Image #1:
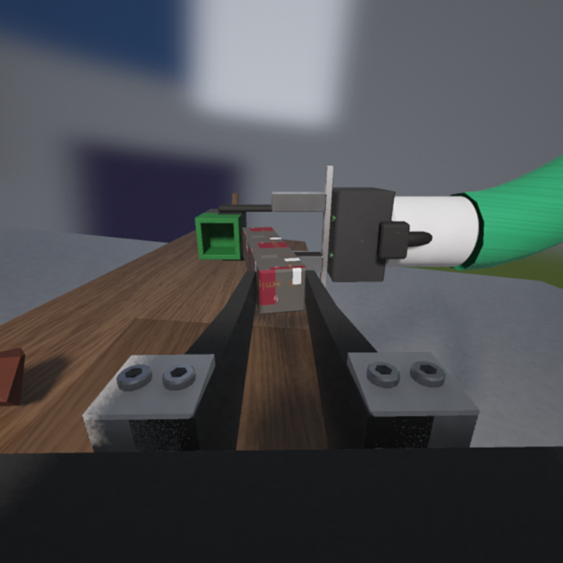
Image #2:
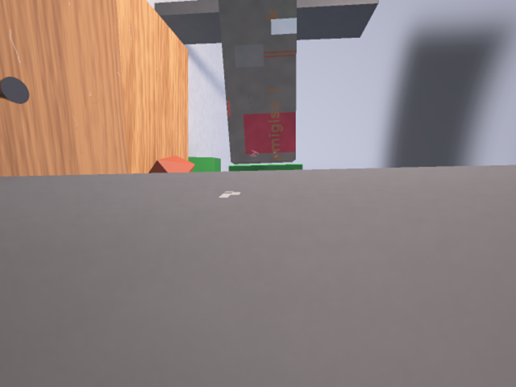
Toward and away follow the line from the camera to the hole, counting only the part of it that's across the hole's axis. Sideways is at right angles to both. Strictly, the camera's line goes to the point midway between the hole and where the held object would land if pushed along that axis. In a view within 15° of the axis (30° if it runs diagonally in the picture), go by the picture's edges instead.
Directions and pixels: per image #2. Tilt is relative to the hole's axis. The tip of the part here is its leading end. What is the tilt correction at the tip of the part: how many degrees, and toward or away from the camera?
11° toward the camera

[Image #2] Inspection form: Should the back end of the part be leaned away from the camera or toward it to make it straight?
The back end should be leaned 11° away from the camera.

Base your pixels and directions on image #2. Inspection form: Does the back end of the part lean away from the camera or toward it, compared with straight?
The back end leans 11° toward the camera.

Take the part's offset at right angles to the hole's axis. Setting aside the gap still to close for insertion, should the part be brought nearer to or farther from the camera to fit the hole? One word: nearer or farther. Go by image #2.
farther

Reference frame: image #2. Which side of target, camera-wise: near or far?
Near.

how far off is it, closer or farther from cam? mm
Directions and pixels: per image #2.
closer, 34 mm

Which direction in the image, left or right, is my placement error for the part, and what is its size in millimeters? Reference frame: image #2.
Left, 1 mm
